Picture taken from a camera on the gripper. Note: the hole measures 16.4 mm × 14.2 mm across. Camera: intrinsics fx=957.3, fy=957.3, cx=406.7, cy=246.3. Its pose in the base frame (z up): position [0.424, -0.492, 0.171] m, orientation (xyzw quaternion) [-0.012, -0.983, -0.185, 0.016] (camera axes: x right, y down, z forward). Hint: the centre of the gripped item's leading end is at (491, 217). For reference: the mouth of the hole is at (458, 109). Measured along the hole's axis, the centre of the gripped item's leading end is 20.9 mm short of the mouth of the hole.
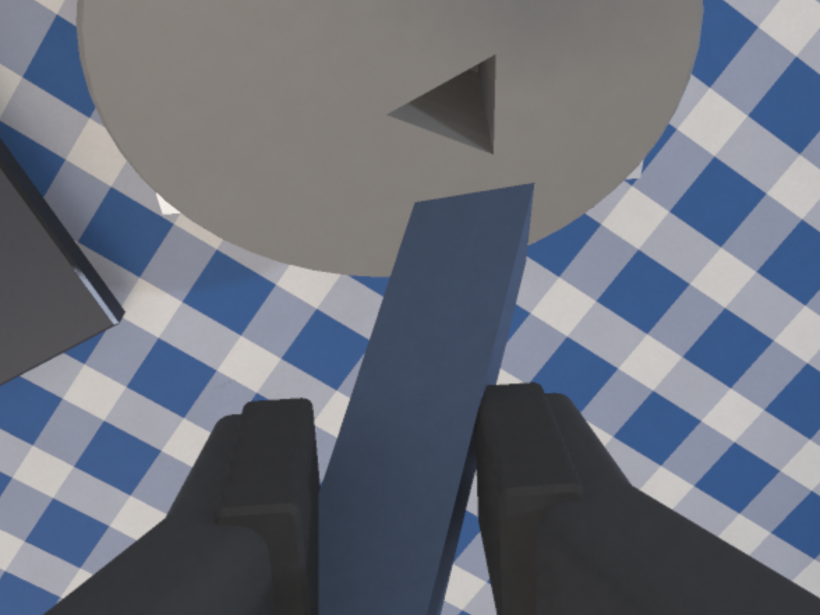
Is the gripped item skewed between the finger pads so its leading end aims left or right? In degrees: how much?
Right, 19 degrees
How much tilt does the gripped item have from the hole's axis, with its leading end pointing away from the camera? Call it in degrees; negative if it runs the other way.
-8
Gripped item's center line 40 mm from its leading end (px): (397, 558)
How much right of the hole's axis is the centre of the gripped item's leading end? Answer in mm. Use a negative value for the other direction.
+1.7
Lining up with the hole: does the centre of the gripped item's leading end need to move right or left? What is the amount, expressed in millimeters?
Left, 1.7 mm
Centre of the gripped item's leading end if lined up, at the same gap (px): (476, 220)
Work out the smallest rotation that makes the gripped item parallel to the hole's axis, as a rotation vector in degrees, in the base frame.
[11, -17, 8]
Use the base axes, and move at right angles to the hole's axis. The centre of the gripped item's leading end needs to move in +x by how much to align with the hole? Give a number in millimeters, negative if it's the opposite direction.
+1.7
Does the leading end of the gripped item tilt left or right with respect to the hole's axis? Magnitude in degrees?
Right, 20 degrees
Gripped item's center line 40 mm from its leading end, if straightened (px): (547, 540)
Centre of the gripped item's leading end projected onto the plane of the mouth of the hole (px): (471, 105)
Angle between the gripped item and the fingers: 43 degrees
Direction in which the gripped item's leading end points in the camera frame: [0.26, -0.81, 0.52]
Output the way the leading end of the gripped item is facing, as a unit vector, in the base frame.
[-0.30, -0.56, -0.77]
